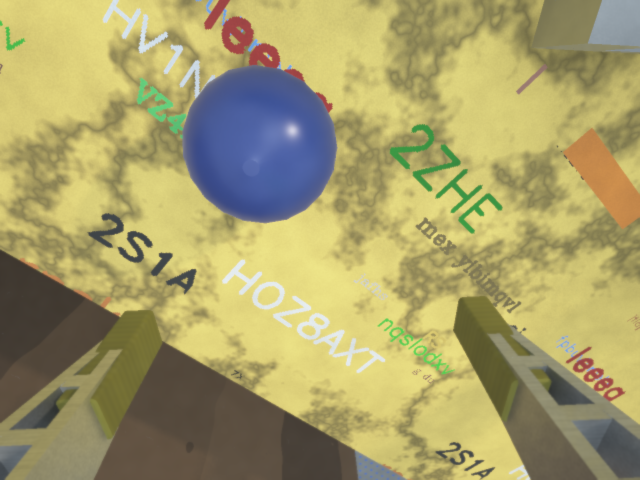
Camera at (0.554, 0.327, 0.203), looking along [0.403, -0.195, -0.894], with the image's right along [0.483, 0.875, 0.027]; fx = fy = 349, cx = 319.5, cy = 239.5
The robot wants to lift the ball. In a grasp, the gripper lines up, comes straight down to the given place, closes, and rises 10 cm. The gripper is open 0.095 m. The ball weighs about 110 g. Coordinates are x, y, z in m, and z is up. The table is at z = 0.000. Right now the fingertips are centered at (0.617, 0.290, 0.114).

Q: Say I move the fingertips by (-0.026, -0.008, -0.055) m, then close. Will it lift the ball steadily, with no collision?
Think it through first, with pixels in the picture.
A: Open fingertips: (153, 208) and (372, 199)
Their height above the table: 0.059 m
Way in: clear.
The fingers overlap it by 0.008 m from their tips.
They meet a corner or a slope.
That's too steep for friction to hold.
Answer: No.

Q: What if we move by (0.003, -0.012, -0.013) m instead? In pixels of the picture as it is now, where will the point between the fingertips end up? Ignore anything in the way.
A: (282, 315)

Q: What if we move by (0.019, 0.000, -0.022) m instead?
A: (332, 318)
